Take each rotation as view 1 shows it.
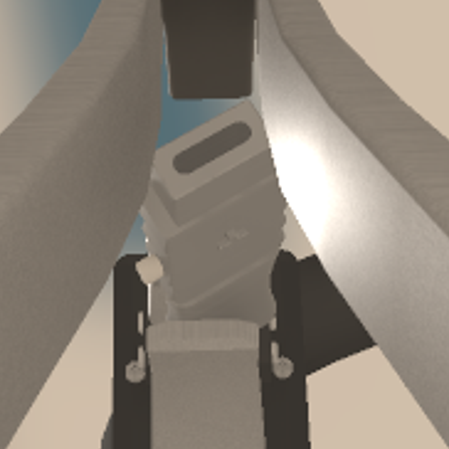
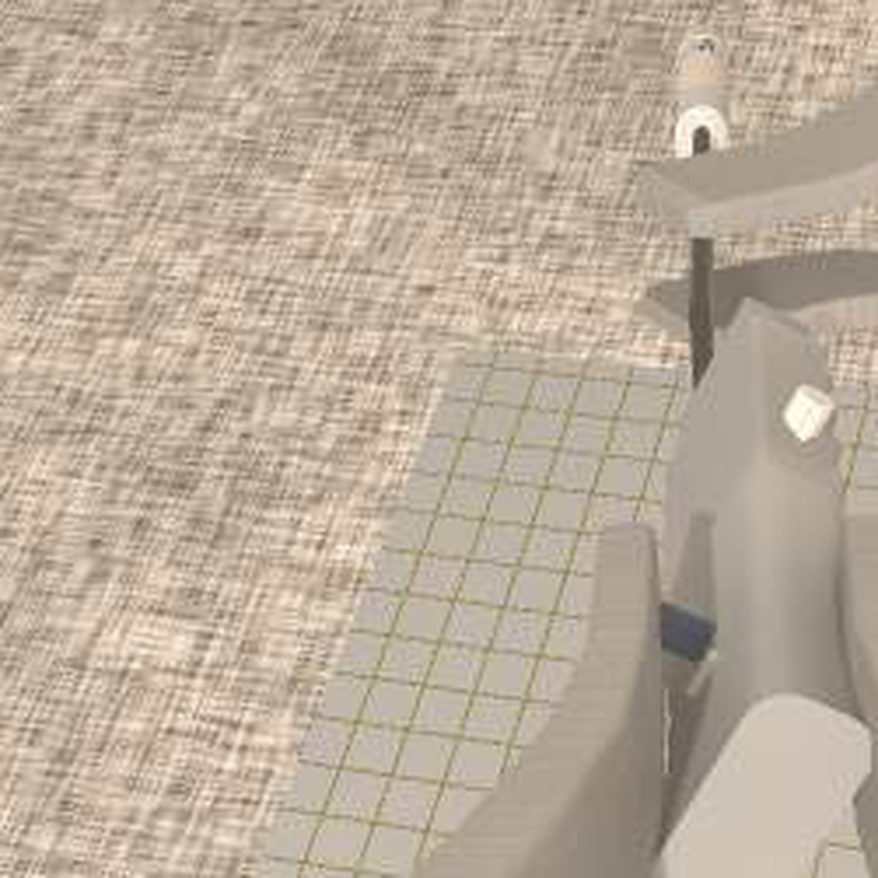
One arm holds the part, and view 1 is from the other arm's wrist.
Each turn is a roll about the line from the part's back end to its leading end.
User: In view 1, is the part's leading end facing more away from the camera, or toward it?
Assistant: toward

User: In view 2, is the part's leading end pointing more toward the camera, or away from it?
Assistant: away

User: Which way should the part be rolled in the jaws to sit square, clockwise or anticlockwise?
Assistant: clockwise

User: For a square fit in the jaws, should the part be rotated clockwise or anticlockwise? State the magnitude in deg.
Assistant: clockwise, 29 degrees
